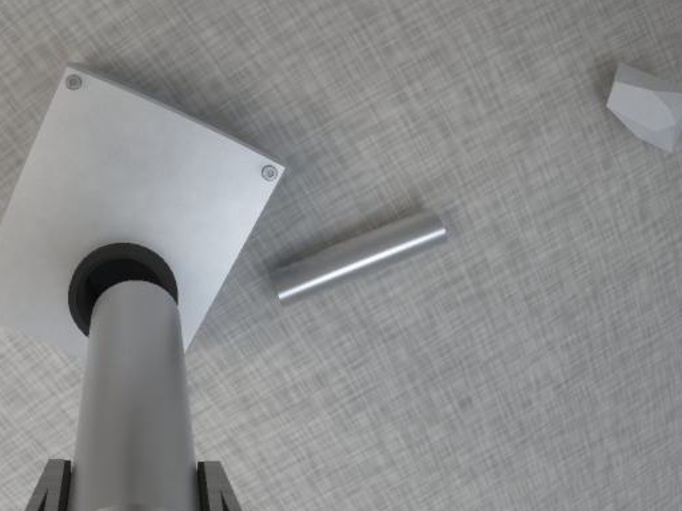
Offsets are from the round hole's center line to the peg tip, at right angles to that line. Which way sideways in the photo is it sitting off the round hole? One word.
right
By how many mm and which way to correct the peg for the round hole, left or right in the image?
5 mm left
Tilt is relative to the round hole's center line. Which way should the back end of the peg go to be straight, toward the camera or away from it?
Toward the camera, by 6°.
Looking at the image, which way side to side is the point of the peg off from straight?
Left
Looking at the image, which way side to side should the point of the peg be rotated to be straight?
Right
